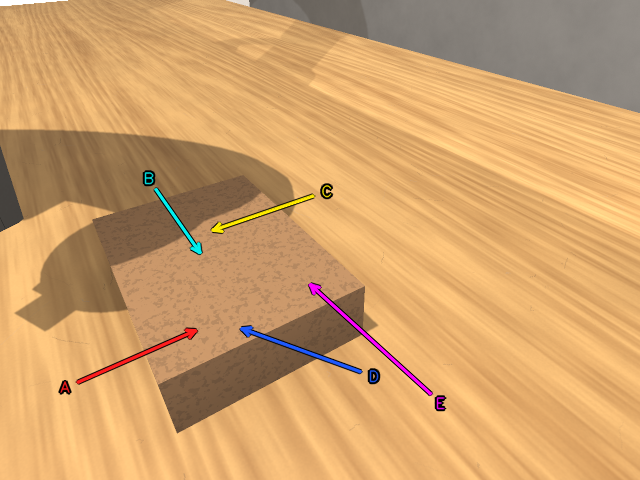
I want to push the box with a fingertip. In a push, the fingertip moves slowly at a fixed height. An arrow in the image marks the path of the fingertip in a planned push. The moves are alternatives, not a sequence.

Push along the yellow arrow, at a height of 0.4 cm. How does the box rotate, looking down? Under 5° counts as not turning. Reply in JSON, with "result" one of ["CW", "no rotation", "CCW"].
{"result": "CCW"}

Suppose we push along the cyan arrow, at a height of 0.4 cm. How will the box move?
It slides along with almost no turn.
